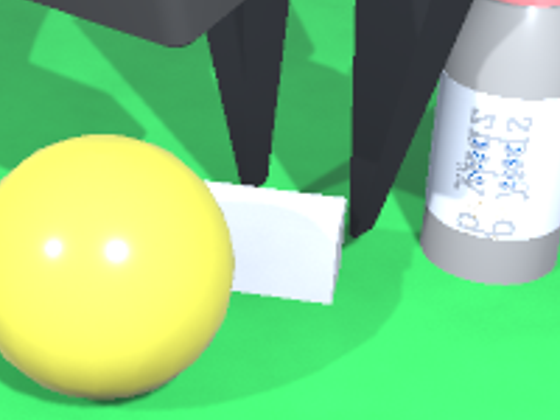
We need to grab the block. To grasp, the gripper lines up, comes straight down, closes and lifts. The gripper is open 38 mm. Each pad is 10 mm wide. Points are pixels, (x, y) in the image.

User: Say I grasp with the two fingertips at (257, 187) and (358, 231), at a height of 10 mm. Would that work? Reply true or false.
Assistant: false
